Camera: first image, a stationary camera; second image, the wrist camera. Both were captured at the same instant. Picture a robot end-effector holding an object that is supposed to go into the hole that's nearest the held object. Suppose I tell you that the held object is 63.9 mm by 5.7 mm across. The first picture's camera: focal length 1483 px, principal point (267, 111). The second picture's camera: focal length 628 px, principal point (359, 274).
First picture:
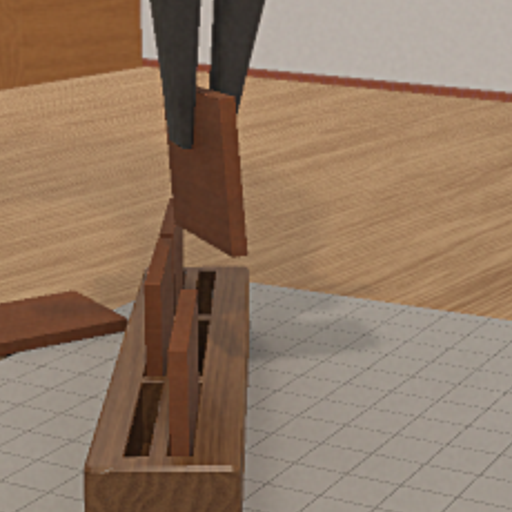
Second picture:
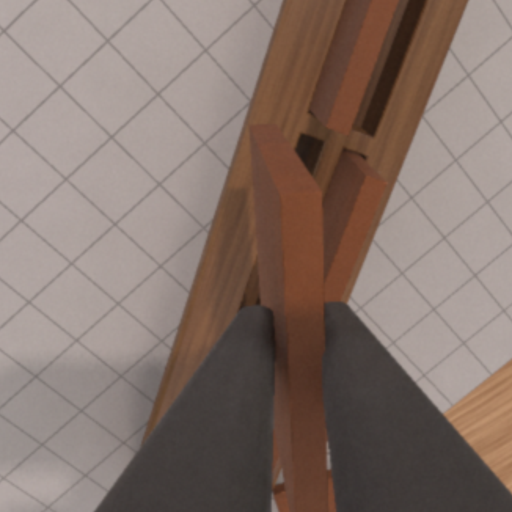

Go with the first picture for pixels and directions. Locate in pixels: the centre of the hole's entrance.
(195, 346)
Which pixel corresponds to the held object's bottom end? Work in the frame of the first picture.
(209, 239)
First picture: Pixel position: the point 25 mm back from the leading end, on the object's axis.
(203, 171)
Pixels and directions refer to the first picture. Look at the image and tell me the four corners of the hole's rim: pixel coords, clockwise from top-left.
(190, 319), (209, 319), (201, 375), (181, 376)
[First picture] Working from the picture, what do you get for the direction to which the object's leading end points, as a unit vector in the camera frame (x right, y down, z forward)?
[0.08, 0.99, 0.15]
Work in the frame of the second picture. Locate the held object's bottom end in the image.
(270, 264)
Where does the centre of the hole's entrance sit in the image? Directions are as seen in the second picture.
(276, 241)
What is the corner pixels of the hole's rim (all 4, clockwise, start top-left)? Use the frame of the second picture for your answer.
(301, 132), (325, 141), (253, 339), (231, 333)
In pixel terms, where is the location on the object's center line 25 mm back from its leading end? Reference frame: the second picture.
(283, 310)
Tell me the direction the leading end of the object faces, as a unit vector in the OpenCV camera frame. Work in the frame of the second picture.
[-0.23, -0.38, 0.89]
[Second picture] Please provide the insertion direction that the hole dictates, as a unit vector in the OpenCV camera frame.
[-0.17, -0.35, 0.92]
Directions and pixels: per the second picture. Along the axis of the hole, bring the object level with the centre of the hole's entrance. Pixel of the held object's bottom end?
(264, 215)
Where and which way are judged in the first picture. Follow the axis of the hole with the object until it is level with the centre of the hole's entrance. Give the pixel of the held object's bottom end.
(211, 351)
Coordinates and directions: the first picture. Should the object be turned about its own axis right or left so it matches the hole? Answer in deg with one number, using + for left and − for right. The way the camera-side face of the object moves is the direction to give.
22
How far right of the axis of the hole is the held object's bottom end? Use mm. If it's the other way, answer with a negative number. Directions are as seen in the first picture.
5.5
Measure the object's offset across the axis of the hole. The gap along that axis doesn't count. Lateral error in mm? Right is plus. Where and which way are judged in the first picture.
5.5 mm
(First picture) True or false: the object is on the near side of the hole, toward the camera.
True
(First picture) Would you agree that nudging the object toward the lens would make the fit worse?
Yes
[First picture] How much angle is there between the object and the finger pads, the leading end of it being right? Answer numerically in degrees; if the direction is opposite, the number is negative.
7
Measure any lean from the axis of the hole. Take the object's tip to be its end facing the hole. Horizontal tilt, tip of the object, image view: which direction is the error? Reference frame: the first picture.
Right
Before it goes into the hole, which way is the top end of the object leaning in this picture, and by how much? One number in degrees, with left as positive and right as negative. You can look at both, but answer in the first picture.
4°
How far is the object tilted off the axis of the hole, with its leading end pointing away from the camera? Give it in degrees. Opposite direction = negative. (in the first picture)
-1
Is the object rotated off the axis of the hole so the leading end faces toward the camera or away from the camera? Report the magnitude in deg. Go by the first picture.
toward, 1°
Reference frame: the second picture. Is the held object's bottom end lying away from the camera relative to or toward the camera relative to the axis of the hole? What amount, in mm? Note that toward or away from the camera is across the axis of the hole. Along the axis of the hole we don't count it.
toward, 8.5 mm
